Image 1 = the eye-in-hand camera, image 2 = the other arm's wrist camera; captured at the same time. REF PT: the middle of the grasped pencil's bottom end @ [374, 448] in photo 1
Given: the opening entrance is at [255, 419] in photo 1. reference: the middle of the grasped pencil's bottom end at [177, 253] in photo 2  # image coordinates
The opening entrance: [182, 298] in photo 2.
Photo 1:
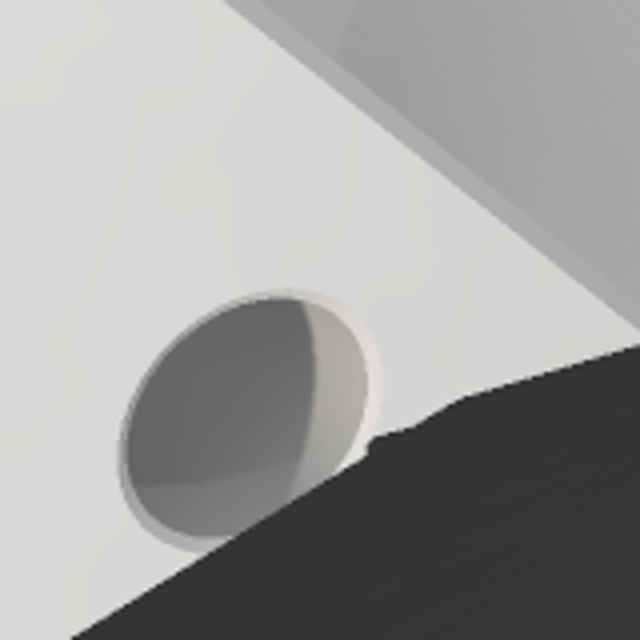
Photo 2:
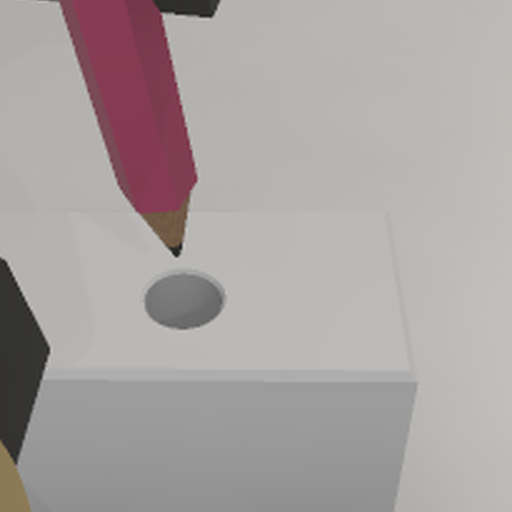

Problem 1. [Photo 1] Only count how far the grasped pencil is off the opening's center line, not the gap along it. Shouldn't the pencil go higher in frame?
No
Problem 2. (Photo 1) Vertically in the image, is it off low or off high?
High
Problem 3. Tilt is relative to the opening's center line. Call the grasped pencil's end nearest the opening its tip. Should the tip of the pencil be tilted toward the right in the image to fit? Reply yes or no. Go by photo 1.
yes
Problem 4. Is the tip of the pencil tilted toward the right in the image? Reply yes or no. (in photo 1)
no
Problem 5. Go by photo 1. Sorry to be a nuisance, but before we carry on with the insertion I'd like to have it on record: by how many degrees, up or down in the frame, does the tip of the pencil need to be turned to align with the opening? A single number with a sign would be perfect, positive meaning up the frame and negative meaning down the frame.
+6°
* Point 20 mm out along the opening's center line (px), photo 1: [450, 564]
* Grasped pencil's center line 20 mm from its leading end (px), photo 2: [149, 152]
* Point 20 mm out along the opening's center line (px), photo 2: [180, 173]
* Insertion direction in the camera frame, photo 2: [0.04, 0.72, 0.69]
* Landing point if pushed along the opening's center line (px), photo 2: [178, 307]
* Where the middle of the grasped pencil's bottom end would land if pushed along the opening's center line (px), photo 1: [292, 391]
